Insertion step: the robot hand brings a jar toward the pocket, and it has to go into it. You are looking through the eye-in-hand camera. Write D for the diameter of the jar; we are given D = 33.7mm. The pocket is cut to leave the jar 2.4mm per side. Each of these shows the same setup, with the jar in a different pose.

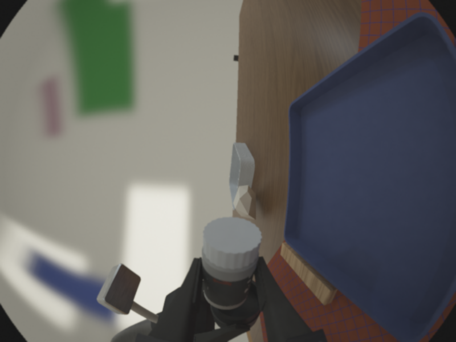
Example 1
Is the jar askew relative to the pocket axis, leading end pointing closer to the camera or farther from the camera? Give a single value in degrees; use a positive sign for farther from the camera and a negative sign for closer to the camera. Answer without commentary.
-5
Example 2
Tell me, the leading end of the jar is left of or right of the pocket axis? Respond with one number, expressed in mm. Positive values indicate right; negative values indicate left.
-8.9

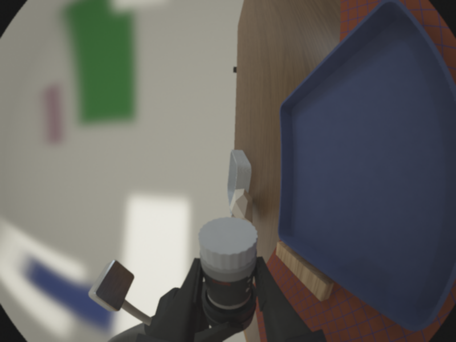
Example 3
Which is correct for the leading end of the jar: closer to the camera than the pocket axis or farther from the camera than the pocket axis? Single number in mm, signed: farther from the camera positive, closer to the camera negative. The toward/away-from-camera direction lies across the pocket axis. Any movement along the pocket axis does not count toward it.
0.0
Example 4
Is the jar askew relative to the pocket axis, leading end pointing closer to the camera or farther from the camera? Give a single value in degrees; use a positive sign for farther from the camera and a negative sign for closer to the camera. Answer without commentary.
0
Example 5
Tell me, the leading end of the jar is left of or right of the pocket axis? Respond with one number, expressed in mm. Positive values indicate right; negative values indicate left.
0.0

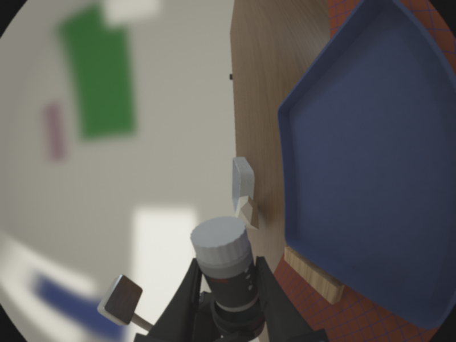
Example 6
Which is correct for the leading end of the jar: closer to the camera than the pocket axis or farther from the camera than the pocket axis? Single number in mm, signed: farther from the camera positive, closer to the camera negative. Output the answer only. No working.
3.2
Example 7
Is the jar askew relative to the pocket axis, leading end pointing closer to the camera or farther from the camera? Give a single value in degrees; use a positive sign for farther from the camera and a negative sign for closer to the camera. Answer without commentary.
-4
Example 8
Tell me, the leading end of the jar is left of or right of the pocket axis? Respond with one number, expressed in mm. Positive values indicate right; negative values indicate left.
-0.2

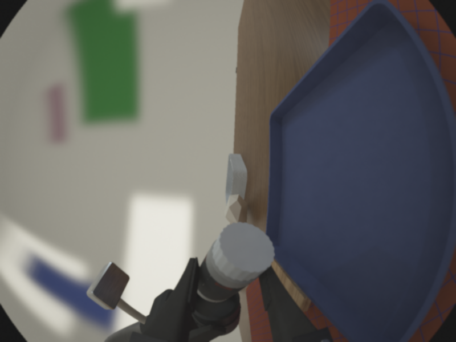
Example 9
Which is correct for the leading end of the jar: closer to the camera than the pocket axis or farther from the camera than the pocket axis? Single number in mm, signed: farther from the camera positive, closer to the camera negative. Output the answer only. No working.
6.3
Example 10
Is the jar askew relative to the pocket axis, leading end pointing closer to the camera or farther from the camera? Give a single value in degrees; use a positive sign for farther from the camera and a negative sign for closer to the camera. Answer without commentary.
16
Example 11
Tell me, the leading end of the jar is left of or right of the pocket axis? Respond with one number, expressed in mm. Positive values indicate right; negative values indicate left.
1.9

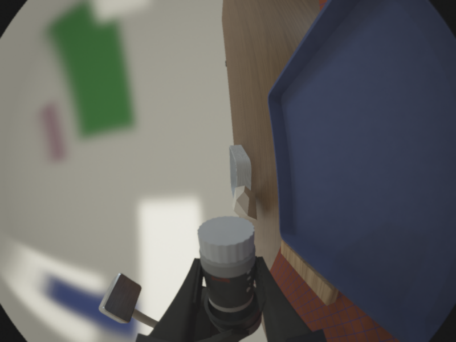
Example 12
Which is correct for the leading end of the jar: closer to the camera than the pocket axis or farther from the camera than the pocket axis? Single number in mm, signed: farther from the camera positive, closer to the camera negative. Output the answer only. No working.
2.2
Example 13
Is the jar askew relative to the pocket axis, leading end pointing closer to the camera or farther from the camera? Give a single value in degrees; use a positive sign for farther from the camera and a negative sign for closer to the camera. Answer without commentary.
-8

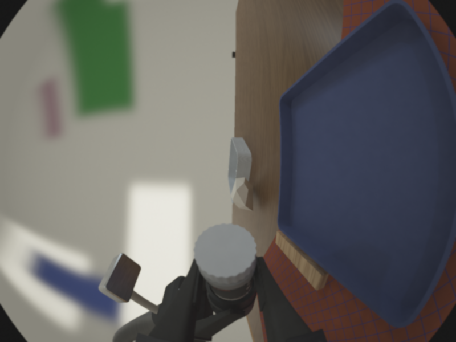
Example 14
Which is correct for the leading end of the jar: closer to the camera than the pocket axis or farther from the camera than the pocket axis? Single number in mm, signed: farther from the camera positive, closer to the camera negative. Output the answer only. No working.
-2.4
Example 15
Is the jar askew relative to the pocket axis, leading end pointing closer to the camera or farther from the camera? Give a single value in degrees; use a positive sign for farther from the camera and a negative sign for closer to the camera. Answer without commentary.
12
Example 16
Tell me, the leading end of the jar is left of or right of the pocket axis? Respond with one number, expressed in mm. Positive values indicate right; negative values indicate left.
0.0

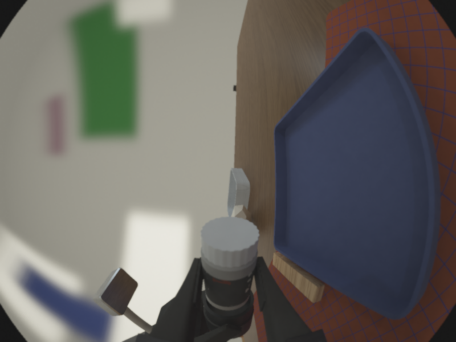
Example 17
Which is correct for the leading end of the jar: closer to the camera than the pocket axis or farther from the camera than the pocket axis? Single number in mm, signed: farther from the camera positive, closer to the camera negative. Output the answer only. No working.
-5.3
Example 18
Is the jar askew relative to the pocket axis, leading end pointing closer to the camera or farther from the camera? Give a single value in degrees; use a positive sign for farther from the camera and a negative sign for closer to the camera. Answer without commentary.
4
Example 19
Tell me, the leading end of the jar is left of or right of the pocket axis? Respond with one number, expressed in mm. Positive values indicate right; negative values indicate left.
-0.5

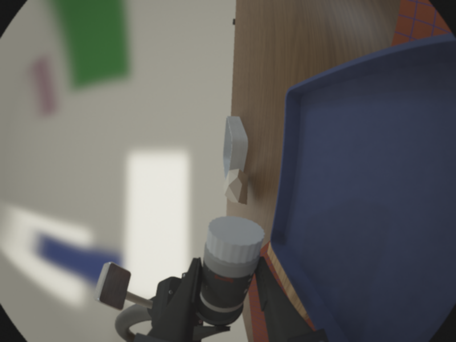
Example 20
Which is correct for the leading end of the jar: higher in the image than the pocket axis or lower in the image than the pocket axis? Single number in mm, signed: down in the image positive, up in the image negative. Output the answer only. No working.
-1.4
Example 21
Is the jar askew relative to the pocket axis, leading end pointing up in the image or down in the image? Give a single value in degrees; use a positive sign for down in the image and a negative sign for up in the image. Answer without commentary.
24
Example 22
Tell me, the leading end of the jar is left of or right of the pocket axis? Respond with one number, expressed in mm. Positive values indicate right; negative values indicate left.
4.7
